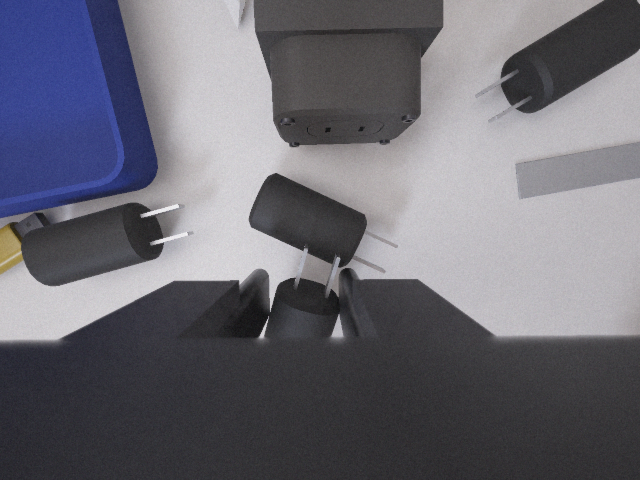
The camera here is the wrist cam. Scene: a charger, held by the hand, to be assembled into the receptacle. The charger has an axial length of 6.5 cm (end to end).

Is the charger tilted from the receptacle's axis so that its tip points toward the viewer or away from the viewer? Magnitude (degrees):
10° toward

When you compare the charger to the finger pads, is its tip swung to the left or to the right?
right

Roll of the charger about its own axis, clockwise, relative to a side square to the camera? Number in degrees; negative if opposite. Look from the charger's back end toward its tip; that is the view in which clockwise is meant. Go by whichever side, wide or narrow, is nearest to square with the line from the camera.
4

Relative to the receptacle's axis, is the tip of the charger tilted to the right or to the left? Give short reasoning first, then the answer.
Tip at [322, 250]
30 mm back along its center line: [302, 317]
If it were straight, that would be at [325, 325]
The difference has a component of 23.1 px to the left
At about 2.47 px/mm, that's 23.1 / 2.47 = 9.4 mm
Its back end leans asin(9.4 / 30) = 18° that way, so its tip points to the right
Answer: right

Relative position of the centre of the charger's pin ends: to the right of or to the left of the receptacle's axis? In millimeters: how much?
9.8 mm left

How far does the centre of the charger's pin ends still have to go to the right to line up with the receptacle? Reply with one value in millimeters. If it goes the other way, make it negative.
9.8
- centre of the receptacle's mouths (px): [344, 129]
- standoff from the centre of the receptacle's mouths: 45.5 mm
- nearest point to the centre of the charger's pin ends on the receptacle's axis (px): [347, 249]
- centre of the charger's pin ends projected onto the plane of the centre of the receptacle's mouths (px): [318, 129]
